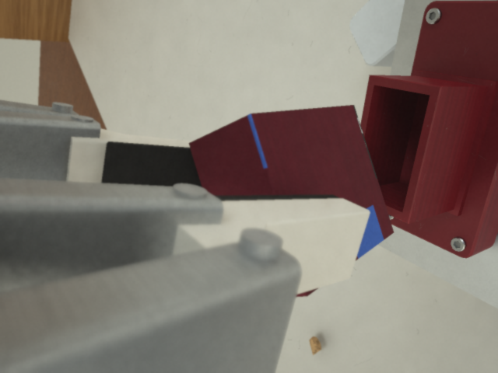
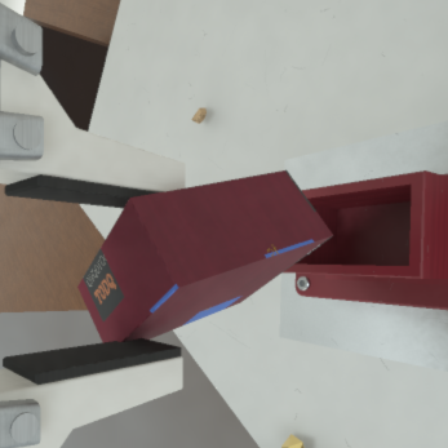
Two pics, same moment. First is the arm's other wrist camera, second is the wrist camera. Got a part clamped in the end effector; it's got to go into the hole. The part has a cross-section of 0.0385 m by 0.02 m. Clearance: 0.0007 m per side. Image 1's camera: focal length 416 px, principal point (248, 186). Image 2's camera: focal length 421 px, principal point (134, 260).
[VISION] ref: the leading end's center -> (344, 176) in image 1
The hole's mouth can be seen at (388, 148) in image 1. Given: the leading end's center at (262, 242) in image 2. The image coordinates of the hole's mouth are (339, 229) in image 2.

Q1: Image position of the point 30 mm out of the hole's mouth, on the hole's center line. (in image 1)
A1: (327, 156)

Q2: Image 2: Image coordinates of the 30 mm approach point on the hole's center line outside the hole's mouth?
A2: (270, 221)

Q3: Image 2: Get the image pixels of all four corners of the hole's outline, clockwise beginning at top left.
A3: (286, 201), (411, 183), (409, 266), (284, 263)

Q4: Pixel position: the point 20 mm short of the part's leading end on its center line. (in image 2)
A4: (210, 258)

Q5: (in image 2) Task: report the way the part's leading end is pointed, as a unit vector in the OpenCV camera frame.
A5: [0.82, -0.23, 0.52]

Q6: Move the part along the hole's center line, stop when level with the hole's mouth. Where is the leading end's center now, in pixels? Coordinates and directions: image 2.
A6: (323, 247)

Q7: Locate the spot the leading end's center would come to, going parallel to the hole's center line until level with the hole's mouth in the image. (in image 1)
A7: (398, 167)

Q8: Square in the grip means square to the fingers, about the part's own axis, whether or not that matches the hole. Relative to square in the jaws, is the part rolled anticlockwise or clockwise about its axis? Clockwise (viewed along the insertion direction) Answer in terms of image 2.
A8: Anticlockwise

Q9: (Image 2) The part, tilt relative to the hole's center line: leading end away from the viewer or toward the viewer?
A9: Away

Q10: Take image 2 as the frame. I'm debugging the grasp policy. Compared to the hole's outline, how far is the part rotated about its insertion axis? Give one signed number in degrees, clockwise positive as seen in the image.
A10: -30°

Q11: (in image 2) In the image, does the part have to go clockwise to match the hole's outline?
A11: Yes.

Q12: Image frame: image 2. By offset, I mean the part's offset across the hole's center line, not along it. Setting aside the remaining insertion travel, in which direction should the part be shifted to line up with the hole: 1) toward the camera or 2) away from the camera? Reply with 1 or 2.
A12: 1

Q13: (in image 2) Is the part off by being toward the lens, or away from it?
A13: Away from the lens, 4.4 mm.

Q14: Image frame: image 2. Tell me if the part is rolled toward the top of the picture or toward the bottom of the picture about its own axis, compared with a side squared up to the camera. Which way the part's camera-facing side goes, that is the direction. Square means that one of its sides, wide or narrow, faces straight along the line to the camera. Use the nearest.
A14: Up

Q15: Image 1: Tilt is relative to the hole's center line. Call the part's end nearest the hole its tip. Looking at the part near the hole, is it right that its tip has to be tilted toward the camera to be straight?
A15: Yes

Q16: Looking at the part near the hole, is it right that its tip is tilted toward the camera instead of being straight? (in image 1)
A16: No
